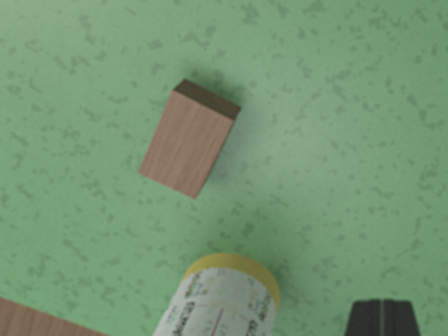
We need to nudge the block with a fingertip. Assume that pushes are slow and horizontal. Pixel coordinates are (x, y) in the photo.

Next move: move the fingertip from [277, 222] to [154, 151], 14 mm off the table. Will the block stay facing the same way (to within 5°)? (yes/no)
no

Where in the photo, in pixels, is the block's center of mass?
[190, 140]

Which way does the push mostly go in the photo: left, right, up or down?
left
